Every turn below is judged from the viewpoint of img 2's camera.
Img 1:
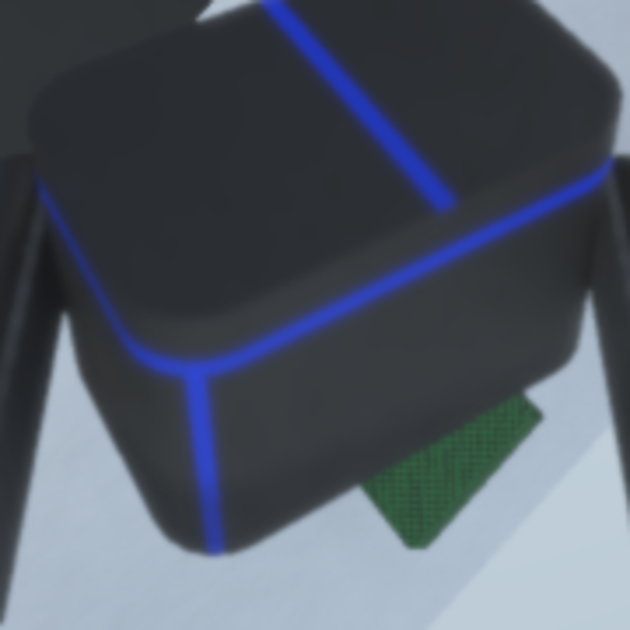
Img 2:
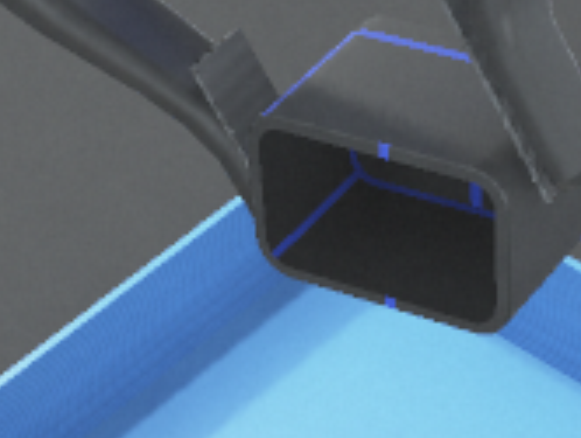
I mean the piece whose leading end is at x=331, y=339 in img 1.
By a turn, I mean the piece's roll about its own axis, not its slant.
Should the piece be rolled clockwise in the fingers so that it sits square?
no

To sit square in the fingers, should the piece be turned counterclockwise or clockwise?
counterclockwise
